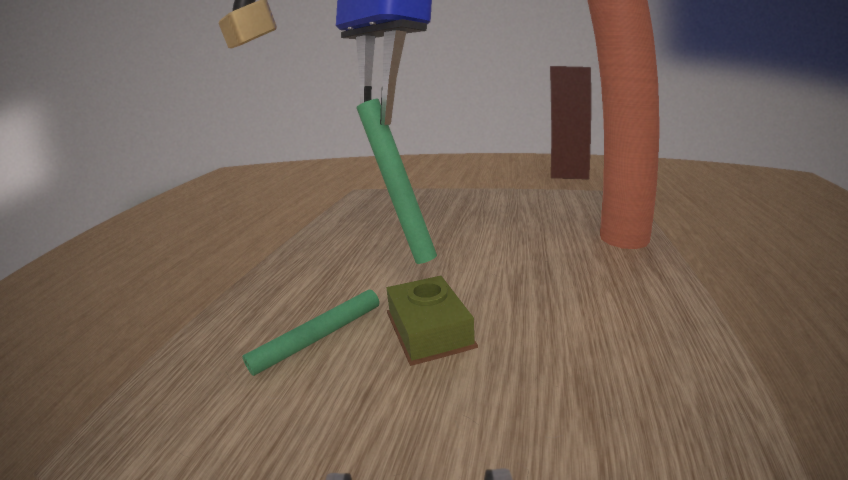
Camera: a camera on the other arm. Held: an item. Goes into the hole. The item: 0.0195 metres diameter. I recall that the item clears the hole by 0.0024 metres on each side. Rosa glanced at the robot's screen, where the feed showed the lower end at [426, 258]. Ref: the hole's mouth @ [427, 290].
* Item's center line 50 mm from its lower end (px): [405, 204]
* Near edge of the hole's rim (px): [427, 297]
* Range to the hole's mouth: 34.4 cm
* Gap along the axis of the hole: 27.5 mm
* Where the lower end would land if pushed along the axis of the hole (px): [428, 286]
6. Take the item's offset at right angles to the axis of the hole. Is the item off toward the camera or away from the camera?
away from the camera
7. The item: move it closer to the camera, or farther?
Closer
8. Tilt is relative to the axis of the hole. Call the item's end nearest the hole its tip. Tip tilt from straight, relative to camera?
9° toward the camera.
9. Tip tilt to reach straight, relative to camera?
9° away from the camera.
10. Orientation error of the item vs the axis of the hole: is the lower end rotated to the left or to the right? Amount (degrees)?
Right, 16°
